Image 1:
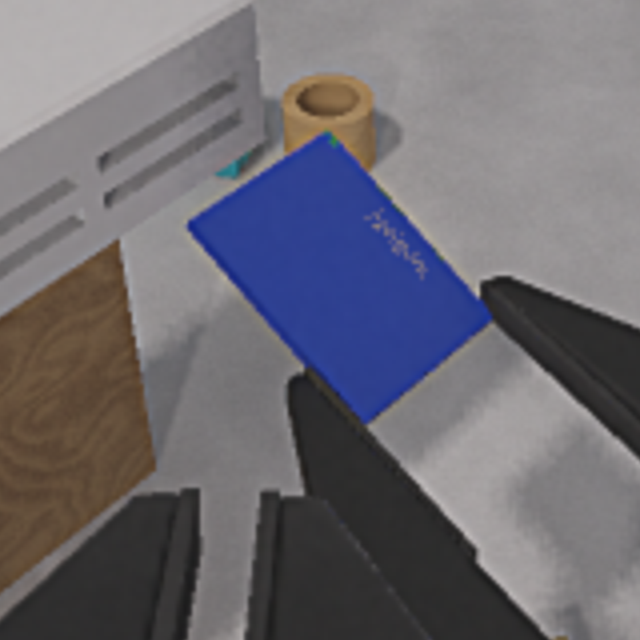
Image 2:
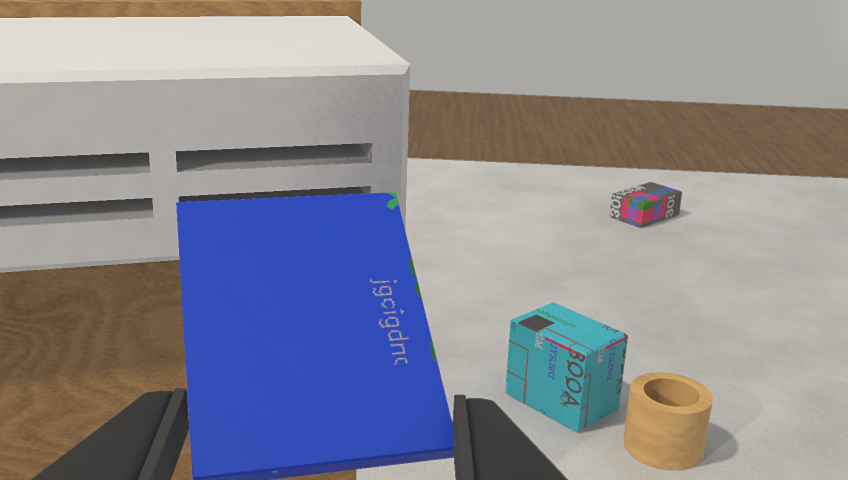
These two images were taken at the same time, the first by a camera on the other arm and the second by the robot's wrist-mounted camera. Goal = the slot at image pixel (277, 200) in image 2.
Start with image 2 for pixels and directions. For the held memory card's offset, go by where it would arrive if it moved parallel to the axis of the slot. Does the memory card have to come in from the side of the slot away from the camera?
No
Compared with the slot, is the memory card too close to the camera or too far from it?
Too close
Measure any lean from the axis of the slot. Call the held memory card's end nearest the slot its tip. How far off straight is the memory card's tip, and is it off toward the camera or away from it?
28°, toward the camera
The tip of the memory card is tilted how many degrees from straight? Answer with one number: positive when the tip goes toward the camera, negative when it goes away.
+28°
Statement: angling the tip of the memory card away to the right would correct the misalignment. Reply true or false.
false
